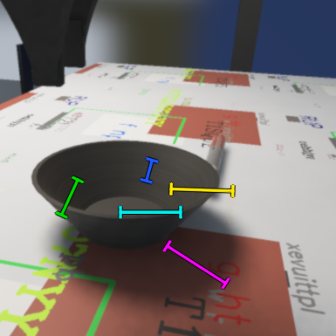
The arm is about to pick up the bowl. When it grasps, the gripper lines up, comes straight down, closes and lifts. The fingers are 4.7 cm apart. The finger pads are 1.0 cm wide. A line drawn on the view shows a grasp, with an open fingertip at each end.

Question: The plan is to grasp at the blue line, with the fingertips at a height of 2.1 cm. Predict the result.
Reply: It swings in the fingers, since they grip too far from its center of mass.
